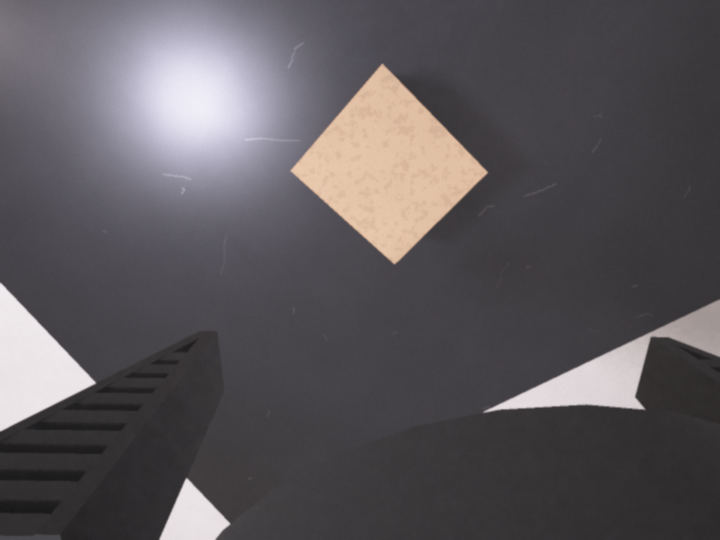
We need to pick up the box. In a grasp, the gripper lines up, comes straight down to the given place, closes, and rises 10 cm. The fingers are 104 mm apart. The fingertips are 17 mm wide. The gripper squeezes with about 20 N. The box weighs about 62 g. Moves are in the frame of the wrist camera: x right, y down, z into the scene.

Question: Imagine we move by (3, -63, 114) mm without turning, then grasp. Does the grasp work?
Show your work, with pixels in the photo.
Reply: Open fingertips: (298, 190) and (505, 192)
Their height above the table: 41 mm
Way in: clear.
The fingers overlap it by 26 mm from their tips.
They meet a corner or a slope.
That's too steep for friction to hold.
Answer: No.

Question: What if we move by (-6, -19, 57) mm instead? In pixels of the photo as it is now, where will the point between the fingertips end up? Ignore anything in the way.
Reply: (389, 282)

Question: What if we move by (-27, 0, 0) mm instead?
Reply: (323, 364)
